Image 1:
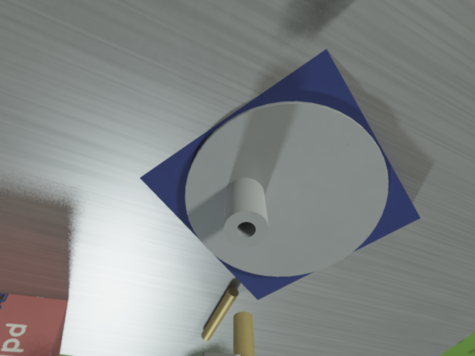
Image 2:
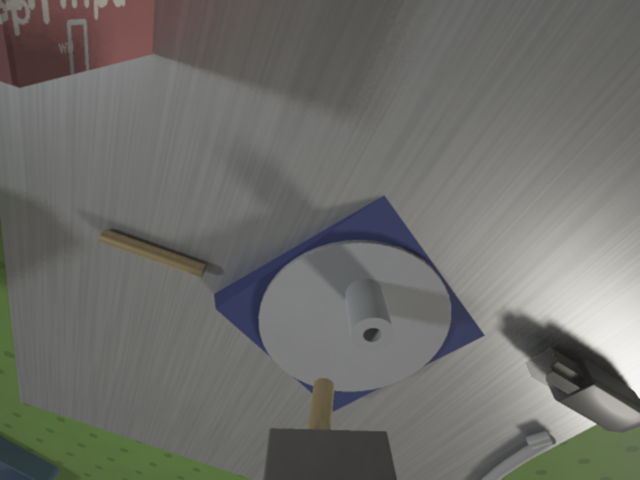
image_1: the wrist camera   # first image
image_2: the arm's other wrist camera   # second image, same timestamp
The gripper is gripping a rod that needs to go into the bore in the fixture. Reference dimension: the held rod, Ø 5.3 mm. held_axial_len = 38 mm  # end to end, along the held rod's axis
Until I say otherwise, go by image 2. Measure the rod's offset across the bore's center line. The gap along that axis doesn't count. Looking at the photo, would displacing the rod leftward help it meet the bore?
No

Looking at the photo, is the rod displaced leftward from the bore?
Yes

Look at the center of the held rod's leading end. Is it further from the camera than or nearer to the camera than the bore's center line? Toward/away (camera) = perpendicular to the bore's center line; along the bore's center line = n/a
nearer

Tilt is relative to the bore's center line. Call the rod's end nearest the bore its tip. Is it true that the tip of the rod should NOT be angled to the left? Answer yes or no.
no

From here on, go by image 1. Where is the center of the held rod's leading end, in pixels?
x=242, y=317

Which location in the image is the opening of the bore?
x=246, y=229

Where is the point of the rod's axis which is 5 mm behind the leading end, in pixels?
x=243, y=335

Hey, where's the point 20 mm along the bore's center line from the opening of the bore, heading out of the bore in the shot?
x=248, y=279

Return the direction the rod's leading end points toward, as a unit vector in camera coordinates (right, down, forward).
[-0.03, -0.57, 0.82]

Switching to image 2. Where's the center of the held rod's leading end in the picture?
x=324, y=384

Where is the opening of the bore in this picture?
x=372, y=334

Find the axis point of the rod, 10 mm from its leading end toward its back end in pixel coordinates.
x=319, y=421

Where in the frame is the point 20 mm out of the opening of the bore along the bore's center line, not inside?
x=383, y=390

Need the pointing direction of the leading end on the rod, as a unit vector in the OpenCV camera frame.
[0.11, -0.48, 0.87]

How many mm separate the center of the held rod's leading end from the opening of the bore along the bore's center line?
18.7 mm

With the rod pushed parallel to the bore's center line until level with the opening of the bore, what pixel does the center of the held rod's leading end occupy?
x=322, y=333

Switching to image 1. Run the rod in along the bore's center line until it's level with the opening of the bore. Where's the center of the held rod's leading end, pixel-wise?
x=242, y=268

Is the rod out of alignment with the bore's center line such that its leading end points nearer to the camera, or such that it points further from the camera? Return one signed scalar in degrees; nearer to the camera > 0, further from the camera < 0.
7.0

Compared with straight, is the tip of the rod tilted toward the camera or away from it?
The tip is tilted 7.0° toward the camera.
